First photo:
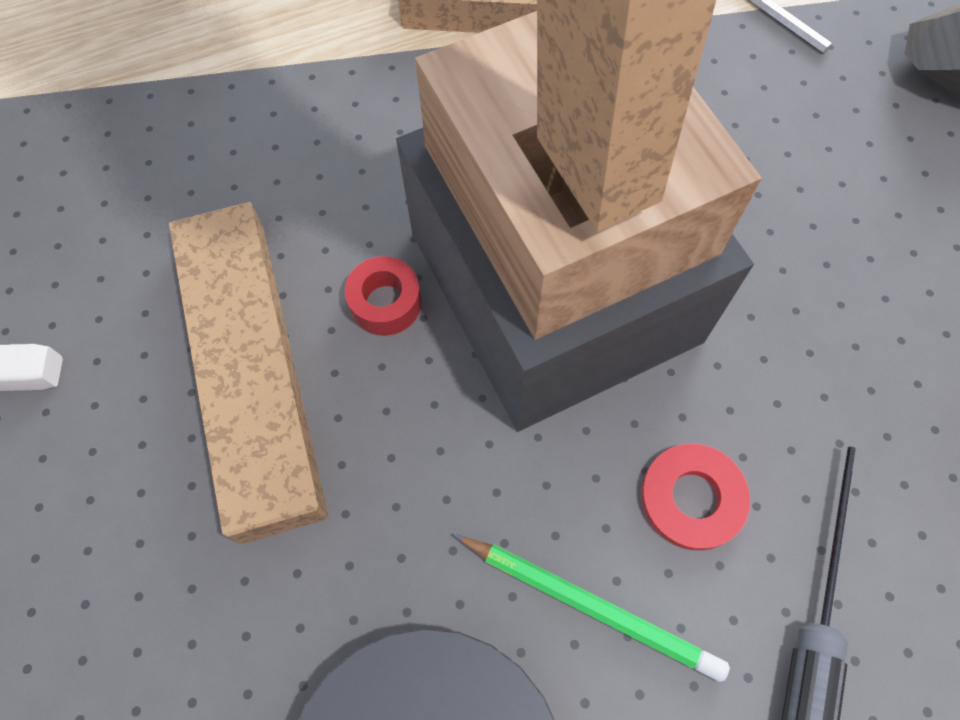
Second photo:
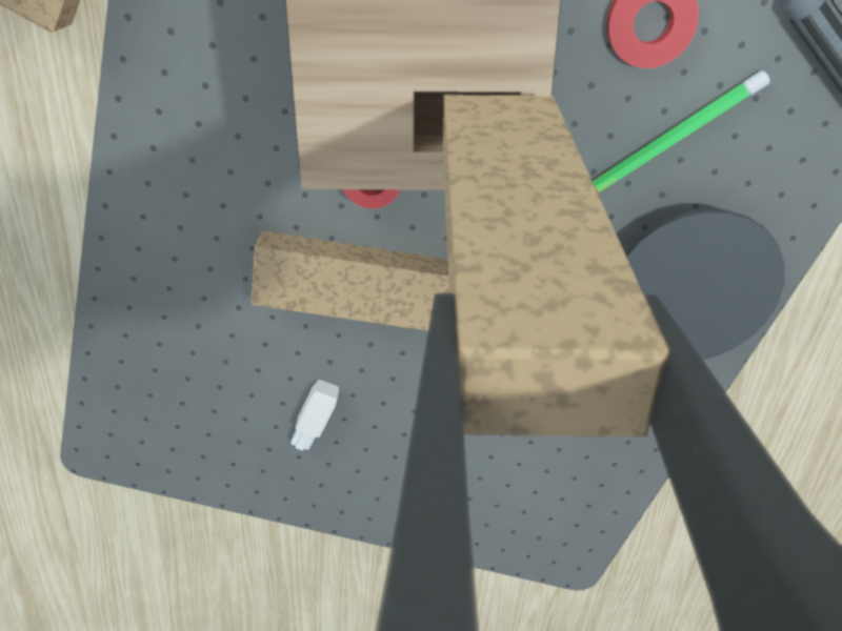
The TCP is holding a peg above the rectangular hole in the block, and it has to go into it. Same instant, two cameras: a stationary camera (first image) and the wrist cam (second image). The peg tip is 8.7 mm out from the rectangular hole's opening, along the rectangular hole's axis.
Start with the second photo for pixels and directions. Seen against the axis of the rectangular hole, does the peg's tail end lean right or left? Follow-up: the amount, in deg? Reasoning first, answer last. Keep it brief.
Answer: Tip at (496, 124)
50 mm back along its center line: (510, 186)
If it were straight, that would be at (512, 176)
The difference has a component of 3.9 px left
At about 3.64 px/mm, that's 3.9 / 3.64 = 1.1 mm
Its tail end leans asin(1.1 / 50) = 1° that way, so its tip points right
=> 1 degree left
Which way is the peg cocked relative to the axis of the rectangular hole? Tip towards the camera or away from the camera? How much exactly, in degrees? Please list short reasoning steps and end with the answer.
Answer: Tip at (496, 124)
50 mm back along its center line: (510, 186)
If it were straight, that would be at (512, 176)
The difference has a component of 9.8 px away from the camera
At about 3.38 px/mm, that's 9.8 / 3.38 = 2.9 mm
Its tail end leans asin(2.9 / 50) = 3° that way, so its tip points towards the camera
=> 3 degrees towards
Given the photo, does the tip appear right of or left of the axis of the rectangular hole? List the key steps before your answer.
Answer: Tip at (496, 124), rectangular hole at (466, 122)
Gap along the axis ≈ 8.7 mm
Pushed straight in, it lands at (494, 117)
Its miss has a component of 28.7 px right
Scale that way ≈ 2.91 px/mm
Offset = 28.7 / 2.91 = 9.9 mm
=> Right
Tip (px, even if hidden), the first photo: (597, 171)
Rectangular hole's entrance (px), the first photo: (572, 166)
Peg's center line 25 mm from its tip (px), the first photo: (604, 114)
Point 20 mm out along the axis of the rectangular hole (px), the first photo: (579, 122)
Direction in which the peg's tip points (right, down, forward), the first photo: [0.07, 0.36, 0.93]
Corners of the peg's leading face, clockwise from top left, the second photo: (447, 97), (548, 98), (543, 150), (446, 149)
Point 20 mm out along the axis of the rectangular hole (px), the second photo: (469, 140)
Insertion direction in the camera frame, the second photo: [0.00, -0.51, 0.86]
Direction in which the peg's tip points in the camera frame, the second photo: [0.01, -0.56, 0.83]
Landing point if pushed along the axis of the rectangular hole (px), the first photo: (593, 188)
